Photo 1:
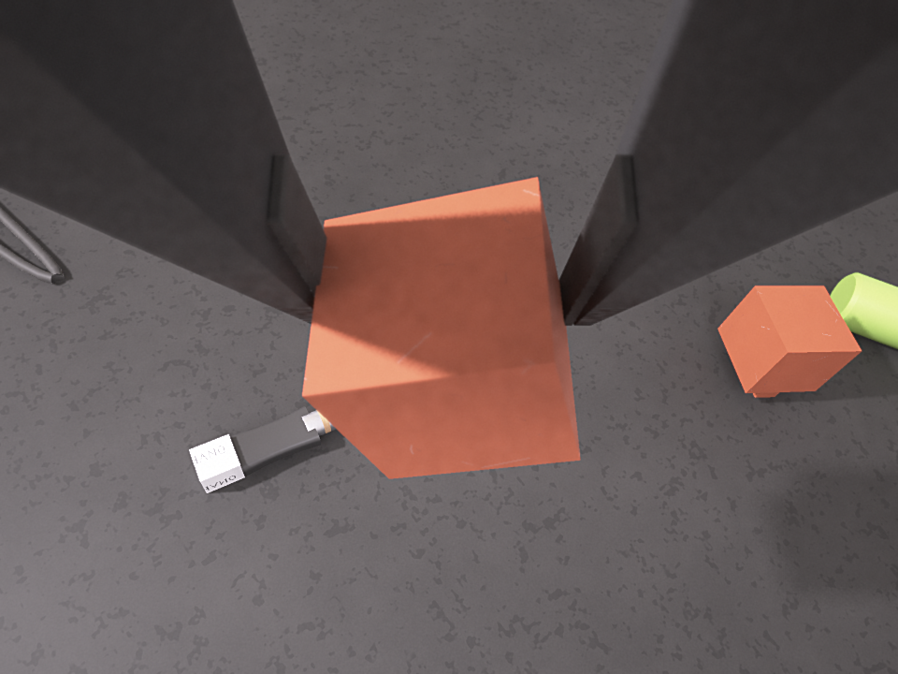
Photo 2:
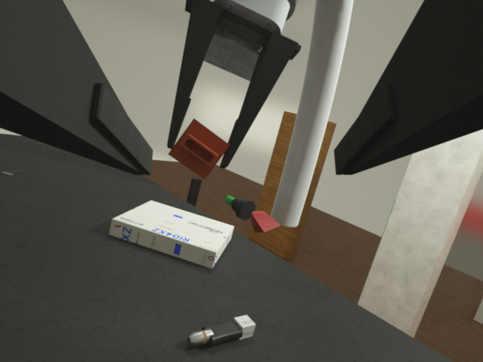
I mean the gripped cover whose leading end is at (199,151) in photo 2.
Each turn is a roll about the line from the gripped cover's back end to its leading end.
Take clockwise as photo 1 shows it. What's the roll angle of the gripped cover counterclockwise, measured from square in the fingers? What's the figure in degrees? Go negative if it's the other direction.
15
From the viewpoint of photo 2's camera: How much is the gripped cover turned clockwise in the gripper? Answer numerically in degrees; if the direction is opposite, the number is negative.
15
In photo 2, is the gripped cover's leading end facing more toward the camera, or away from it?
toward
